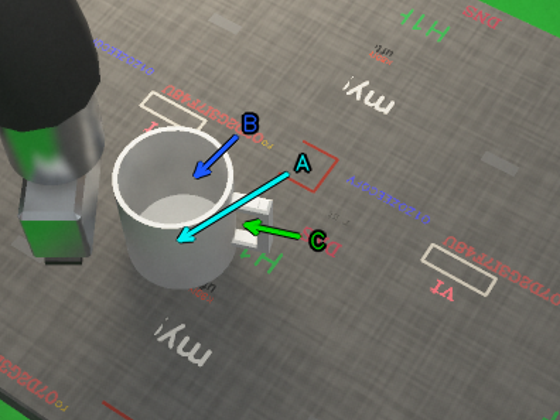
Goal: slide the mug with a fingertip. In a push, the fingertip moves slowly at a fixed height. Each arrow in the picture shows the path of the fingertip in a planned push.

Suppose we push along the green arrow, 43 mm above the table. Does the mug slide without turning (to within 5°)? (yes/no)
yes
